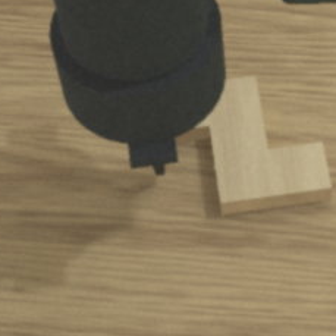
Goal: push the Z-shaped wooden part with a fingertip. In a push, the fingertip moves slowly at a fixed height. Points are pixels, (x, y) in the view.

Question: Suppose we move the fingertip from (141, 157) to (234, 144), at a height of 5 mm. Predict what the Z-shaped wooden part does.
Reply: It slides along with almost no turn.
